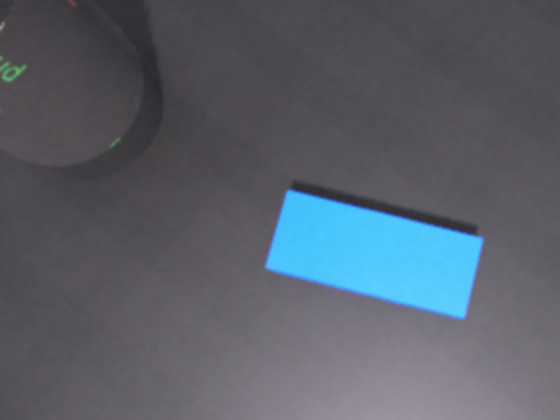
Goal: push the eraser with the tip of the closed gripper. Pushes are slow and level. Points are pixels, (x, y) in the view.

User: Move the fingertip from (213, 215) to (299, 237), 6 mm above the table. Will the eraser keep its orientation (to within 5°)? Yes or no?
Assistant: Yes
